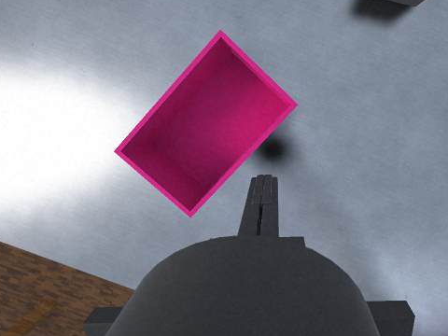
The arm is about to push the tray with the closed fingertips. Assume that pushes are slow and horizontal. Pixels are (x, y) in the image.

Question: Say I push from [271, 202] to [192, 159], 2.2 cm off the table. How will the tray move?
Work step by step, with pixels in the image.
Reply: In the image, it goes mostly left.
The center of mass is at [215, 125].
The push's line passes below the center of mass.
Pushing left, below the center of mass, turns it clockwise.
Answer: It slides, and turns clockwise by about 30° (seen from above).
